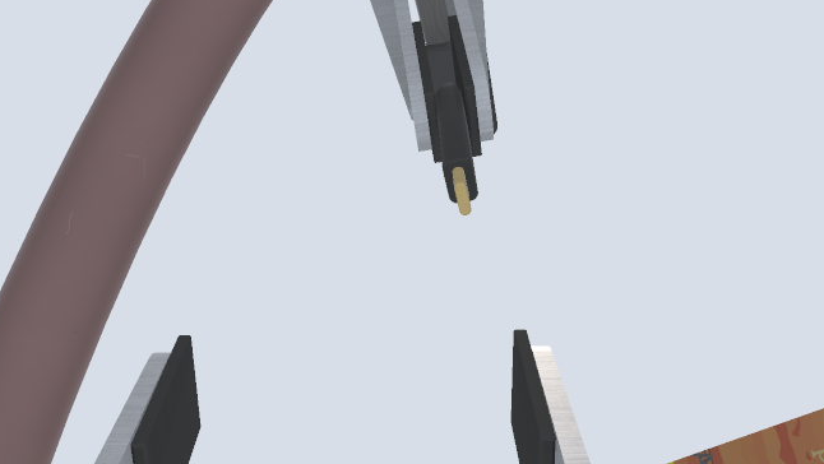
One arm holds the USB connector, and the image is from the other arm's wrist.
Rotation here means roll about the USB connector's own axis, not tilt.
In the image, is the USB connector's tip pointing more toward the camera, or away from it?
toward
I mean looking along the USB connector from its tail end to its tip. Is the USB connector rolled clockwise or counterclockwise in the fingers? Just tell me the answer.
clockwise
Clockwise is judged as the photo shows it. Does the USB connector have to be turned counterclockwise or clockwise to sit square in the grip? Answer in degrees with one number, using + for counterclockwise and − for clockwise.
-4.4
